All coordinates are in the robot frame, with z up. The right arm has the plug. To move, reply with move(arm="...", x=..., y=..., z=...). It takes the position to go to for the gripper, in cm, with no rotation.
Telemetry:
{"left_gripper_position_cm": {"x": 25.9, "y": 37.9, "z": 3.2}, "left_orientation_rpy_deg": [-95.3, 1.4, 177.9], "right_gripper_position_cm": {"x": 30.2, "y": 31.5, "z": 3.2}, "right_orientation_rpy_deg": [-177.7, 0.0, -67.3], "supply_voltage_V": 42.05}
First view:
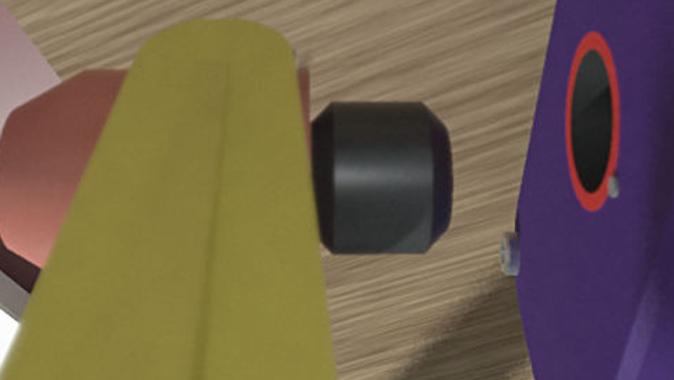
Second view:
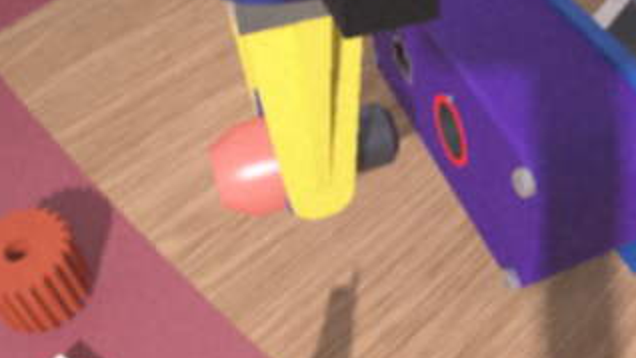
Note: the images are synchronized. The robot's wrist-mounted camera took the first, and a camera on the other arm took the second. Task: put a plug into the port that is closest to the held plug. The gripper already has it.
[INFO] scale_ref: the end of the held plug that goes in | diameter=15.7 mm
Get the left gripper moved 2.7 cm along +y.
move(arm="left", x=25.9, y=40.6, z=3.2)
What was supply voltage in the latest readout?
42.05 V
